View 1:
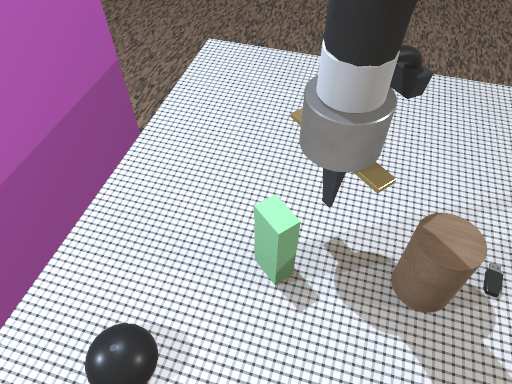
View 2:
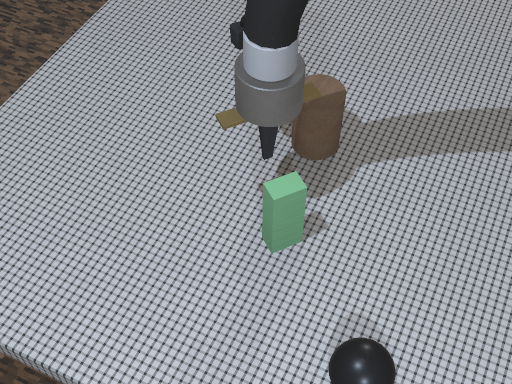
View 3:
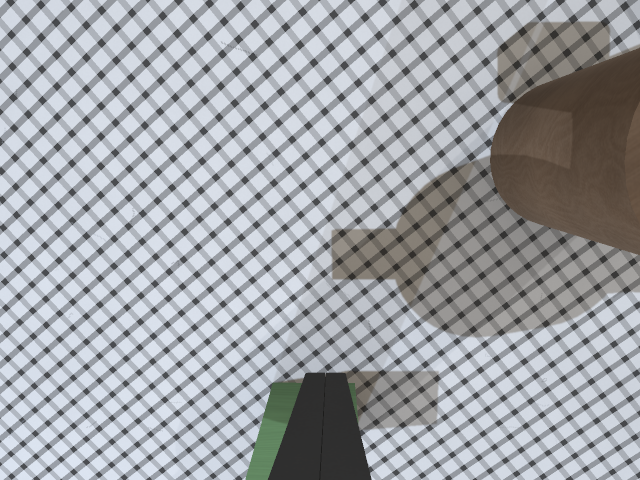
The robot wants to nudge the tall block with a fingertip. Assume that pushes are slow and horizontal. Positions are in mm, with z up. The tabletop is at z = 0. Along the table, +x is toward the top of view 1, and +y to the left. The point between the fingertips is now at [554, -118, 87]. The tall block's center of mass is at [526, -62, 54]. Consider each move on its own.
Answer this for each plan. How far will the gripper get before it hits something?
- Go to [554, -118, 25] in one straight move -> All the way
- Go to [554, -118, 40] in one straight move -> All the way
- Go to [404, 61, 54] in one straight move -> About 46 mm
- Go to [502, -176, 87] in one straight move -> All the way
